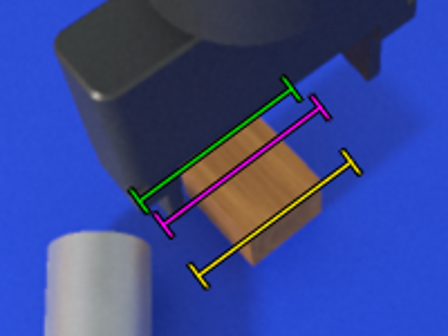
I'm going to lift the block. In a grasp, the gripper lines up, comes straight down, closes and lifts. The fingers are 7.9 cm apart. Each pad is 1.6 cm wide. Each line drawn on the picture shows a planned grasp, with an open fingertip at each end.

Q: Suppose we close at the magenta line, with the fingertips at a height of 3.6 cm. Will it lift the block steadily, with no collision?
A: No.
